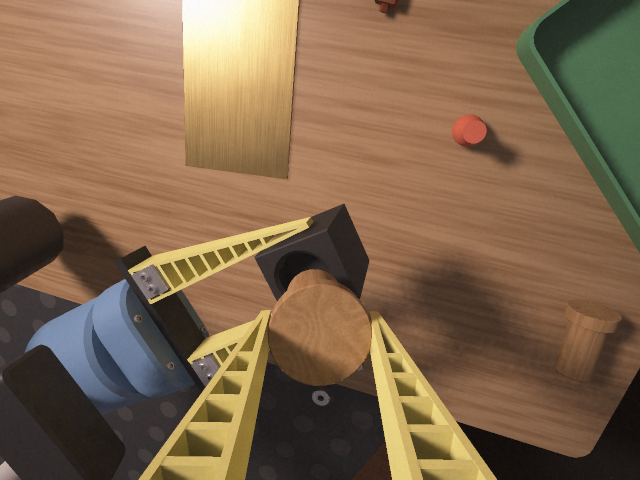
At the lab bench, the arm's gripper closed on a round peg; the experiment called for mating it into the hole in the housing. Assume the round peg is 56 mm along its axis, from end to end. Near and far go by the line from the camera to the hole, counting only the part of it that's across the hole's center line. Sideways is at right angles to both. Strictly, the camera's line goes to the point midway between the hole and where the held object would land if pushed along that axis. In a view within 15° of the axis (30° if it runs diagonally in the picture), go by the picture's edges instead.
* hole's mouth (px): [302, 278]
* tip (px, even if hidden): [313, 295]
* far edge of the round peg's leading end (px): [303, 315]
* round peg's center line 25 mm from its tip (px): [316, 309]
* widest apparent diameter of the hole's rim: 52 px
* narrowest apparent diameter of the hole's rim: 46 px
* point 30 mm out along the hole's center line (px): [284, 307]
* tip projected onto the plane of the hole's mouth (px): [319, 284]
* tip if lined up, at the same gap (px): [296, 288]
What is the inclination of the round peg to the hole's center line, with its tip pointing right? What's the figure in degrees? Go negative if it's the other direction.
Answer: -7.1
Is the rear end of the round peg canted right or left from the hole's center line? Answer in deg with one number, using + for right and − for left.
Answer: 7.1
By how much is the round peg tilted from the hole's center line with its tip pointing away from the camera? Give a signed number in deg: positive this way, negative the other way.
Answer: 19.4
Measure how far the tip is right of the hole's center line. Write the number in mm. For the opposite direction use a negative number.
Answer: 8.7
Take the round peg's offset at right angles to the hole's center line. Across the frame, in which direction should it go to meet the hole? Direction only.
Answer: left
